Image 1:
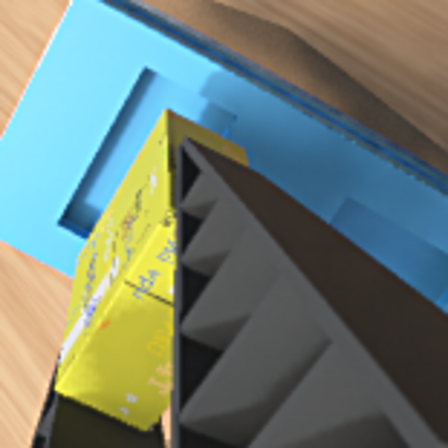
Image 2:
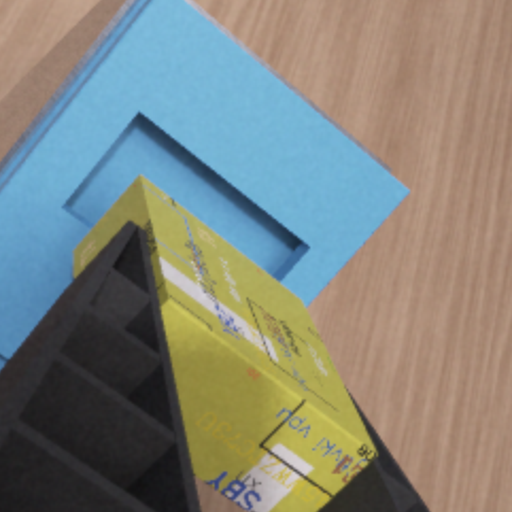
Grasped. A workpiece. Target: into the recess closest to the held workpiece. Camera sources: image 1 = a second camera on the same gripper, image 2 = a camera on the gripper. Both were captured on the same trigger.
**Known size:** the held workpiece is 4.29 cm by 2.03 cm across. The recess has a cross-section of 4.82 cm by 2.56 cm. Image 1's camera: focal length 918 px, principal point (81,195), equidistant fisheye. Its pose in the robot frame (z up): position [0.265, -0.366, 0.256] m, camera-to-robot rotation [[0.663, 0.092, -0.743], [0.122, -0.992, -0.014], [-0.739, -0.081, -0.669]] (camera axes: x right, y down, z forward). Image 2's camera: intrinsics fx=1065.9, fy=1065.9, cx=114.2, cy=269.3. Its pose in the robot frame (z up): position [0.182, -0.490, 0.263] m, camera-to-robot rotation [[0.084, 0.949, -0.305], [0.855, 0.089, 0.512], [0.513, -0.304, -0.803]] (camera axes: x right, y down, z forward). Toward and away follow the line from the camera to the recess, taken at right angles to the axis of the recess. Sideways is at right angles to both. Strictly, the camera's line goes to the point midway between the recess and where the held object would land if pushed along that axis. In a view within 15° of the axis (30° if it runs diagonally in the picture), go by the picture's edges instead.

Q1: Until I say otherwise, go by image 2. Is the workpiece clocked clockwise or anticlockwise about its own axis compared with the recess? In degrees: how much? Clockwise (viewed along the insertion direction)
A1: 1 deg clockwise
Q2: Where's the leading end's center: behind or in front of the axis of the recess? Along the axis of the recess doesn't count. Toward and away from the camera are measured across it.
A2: behind
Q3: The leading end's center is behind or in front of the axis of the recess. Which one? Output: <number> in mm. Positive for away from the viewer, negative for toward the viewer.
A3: +3.1
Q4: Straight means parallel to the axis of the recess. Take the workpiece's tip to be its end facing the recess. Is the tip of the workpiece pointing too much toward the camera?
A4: Yes
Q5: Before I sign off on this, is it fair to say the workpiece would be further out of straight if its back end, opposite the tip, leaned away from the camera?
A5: Yes
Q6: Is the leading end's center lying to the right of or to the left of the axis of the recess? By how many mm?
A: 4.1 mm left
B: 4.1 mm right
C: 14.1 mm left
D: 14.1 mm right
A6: A
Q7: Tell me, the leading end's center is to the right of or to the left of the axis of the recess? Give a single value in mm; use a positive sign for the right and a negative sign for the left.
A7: -4.1
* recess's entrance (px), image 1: (144,172)
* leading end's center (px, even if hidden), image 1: (158,203)
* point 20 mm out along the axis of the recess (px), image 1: (136,202)
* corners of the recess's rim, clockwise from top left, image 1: (144,65), (237,116), (143,270), (56,224)
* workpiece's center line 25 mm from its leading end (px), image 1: (159,251)
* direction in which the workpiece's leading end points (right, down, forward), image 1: [0.07, -0.39, 0.92]
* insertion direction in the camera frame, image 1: [0.15, -0.37, 0.92]
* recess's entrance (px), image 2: (188,227)
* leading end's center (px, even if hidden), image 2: (189,274)
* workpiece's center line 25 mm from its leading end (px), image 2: (205,332)
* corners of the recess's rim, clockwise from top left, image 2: (139,110), (311,247), (233,335), (61,207)
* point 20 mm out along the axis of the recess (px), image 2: (204,258)
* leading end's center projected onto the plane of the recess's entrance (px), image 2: (177,248)
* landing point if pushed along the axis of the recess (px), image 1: (163,178)
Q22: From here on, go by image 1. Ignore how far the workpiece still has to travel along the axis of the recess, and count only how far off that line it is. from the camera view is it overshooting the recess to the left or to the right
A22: to the right
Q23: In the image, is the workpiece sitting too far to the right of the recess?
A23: Yes
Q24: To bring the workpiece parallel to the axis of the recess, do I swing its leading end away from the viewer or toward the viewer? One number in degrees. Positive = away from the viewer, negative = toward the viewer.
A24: 0
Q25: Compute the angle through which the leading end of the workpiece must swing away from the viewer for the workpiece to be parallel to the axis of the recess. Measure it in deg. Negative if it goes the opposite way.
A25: 0
